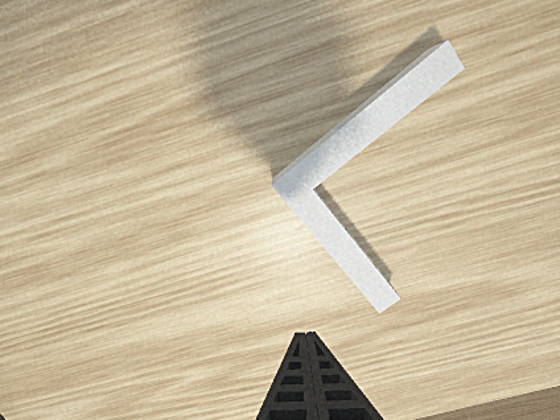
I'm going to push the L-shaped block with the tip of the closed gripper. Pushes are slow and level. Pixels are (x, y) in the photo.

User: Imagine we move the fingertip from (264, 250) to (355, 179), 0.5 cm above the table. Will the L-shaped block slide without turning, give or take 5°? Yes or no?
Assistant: Yes
